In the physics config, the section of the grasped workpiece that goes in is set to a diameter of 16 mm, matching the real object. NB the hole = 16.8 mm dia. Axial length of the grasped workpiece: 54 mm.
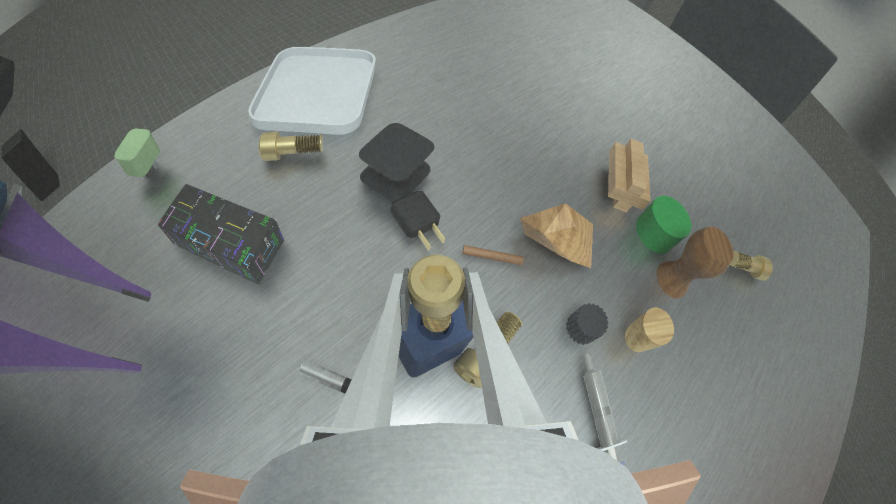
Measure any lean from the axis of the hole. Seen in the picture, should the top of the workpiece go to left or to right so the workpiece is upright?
right
